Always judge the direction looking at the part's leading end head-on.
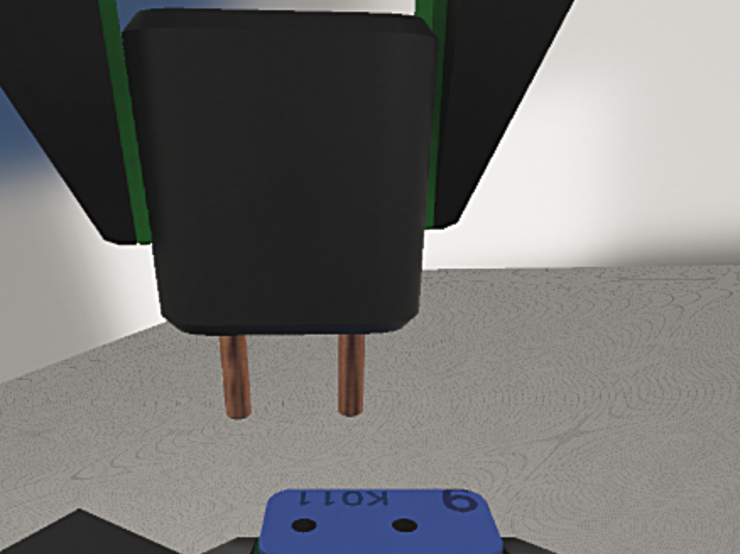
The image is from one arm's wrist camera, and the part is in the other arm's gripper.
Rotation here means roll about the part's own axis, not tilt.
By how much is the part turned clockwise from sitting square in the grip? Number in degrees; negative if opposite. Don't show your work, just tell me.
-14
